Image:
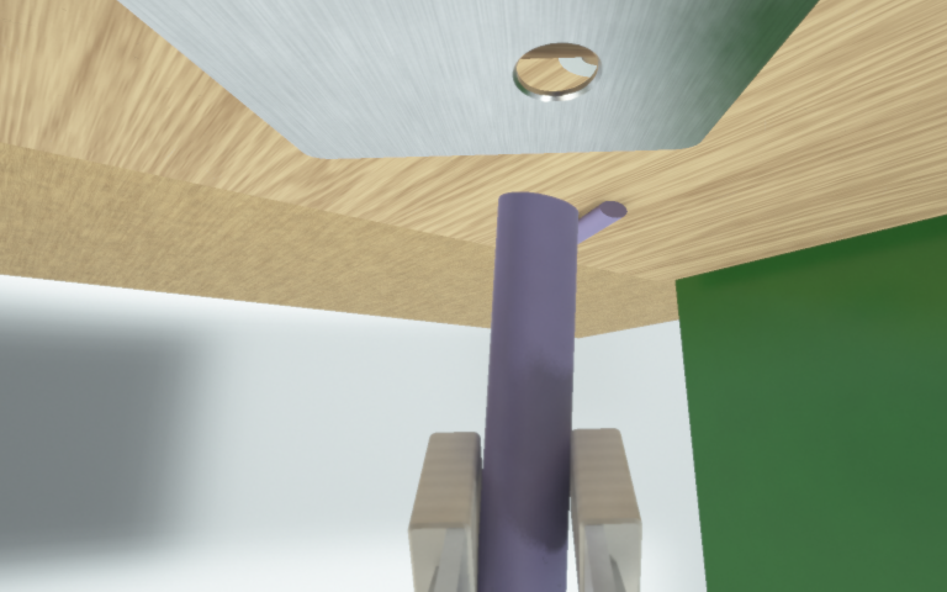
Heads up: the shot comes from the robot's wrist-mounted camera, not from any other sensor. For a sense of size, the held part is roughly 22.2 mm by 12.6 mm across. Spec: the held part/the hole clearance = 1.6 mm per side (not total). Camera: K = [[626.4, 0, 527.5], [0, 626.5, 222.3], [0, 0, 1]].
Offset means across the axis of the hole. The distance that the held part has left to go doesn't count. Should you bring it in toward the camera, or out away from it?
Out away from it
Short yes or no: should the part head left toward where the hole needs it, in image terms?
No
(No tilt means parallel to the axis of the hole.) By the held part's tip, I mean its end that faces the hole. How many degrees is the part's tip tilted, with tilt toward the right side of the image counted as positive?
4°
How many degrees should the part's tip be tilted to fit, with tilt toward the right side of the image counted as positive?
-4°
